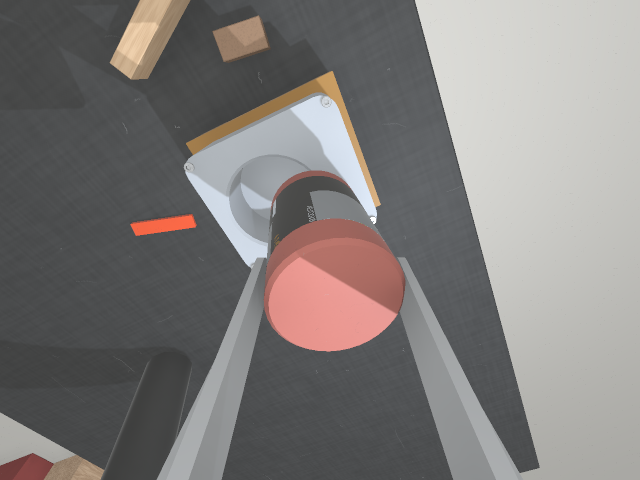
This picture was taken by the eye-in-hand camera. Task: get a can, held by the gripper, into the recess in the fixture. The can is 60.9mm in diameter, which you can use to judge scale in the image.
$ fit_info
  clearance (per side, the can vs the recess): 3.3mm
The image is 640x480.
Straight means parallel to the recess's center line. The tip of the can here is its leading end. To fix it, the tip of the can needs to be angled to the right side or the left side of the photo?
It needs to be angled to the right side.

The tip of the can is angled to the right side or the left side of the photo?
It is angled to the left side.

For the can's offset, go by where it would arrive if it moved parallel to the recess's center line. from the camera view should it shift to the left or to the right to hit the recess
to the left
